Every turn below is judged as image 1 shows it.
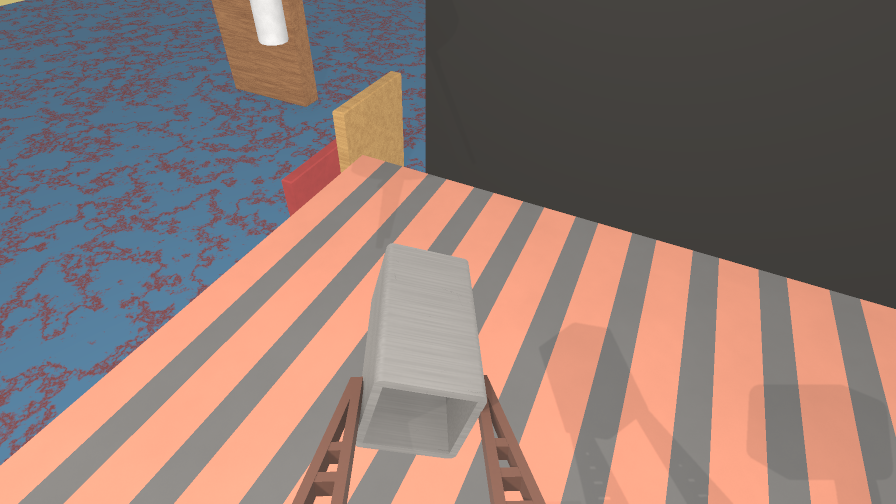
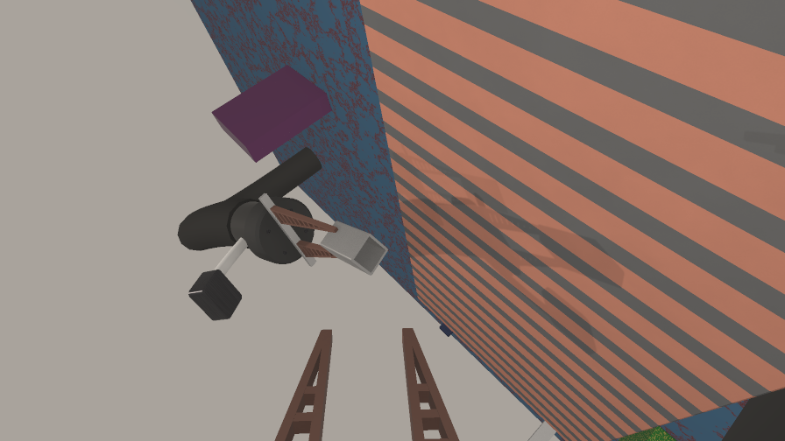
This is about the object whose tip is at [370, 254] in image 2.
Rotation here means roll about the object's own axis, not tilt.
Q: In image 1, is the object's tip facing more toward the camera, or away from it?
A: Away
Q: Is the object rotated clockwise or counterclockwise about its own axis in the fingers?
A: Clockwise
